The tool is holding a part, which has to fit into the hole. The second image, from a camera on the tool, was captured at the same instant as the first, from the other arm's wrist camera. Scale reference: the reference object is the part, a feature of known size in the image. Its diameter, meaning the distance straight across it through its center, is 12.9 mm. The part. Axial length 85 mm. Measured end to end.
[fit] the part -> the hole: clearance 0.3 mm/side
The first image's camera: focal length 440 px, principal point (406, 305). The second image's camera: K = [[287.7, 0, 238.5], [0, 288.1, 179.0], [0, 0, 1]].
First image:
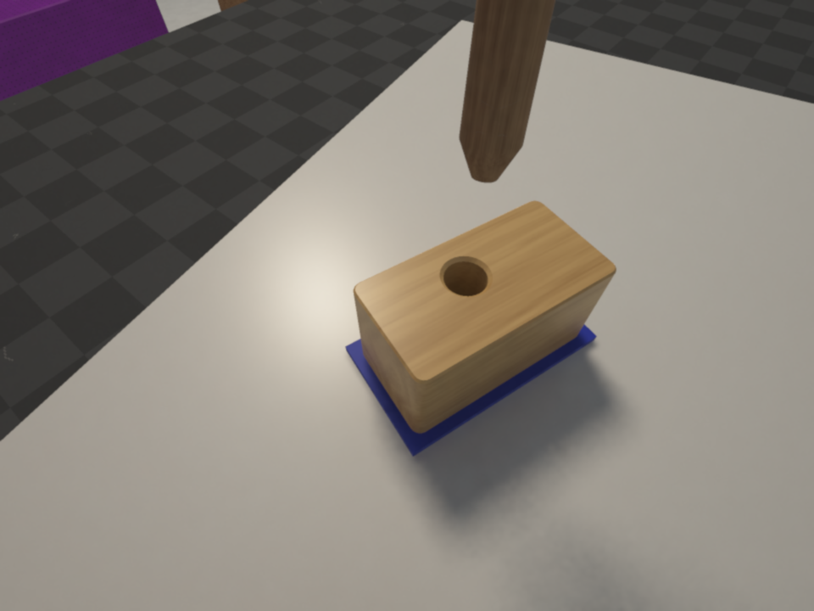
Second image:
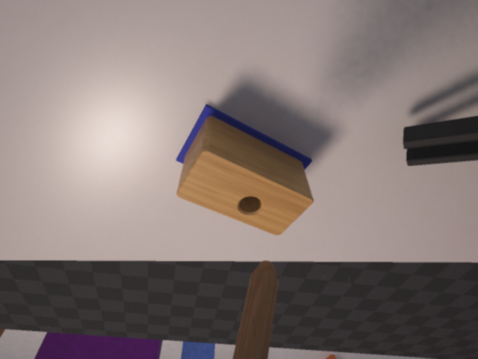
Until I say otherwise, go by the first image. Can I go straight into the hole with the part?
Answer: No. Swing the part's rear end 14.5° nearer to the camera, pivoting on its tip. Shift the part 7 mm further from the camera. Then slide it straight in.
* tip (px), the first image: (484, 176)
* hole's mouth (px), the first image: (466, 275)
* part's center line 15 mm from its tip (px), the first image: (497, 101)
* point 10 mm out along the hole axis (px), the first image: (470, 253)
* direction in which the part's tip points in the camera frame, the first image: [-0.05, 0.76, 0.65]
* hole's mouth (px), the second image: (250, 205)
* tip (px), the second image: (267, 263)
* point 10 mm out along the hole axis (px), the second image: (251, 218)
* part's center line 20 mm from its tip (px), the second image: (259, 305)
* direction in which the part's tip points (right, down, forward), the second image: [0.23, -0.67, 0.71]
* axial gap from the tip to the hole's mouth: 41 mm
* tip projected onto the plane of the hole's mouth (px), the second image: (261, 203)
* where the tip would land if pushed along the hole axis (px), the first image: (463, 293)
